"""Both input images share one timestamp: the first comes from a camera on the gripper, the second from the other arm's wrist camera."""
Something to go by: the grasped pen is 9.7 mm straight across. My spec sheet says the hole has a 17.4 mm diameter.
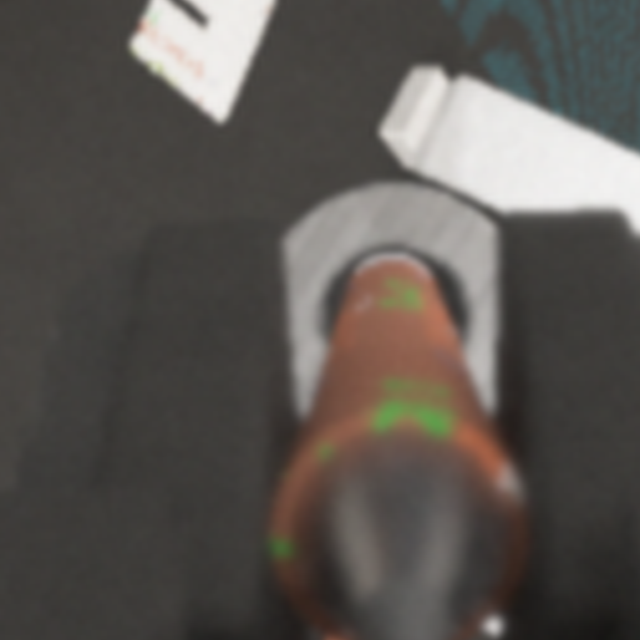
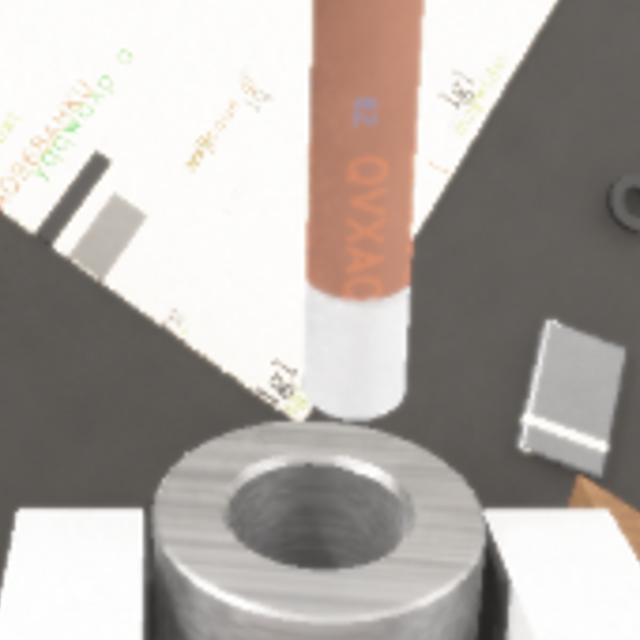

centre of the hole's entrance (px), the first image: [394, 319]
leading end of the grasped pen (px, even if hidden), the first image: [391, 295]
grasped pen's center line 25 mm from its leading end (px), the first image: [392, 316]
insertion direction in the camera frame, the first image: [0.07, -0.22, 0.97]
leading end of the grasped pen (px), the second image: [352, 398]
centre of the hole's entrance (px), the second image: [317, 507]
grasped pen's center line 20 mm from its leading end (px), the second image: [359, 207]
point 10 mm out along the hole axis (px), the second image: [319, 419]
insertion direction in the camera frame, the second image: [0.01, 0.93, 0.36]
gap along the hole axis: 11.1 mm
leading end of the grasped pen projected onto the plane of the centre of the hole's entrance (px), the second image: [348, 496]
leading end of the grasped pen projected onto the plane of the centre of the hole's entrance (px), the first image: [391, 288]
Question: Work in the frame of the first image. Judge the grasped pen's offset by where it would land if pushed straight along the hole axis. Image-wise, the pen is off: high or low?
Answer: High
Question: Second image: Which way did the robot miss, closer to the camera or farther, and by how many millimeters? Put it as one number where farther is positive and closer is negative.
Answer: +2.2 mm
